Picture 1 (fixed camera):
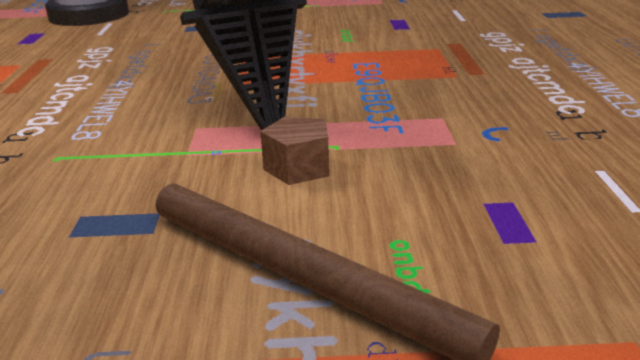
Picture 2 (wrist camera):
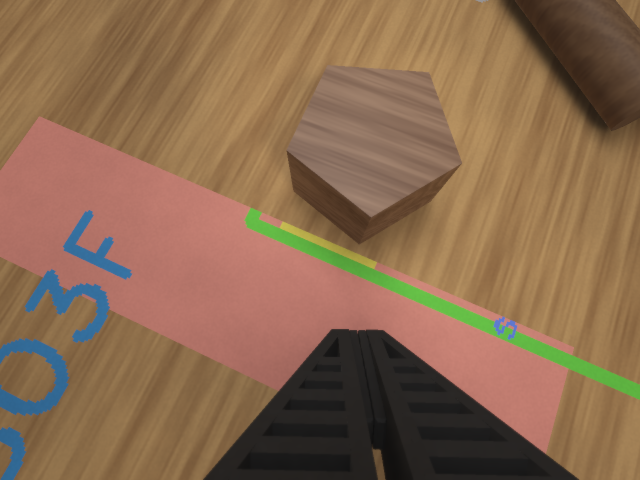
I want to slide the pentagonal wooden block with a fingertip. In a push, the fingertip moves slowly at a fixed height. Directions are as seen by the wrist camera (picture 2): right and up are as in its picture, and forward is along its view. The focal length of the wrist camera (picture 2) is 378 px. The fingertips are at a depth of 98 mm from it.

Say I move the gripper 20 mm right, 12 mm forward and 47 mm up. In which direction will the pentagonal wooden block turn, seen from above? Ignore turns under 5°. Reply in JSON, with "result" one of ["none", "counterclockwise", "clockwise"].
{"result": "counterclockwise"}
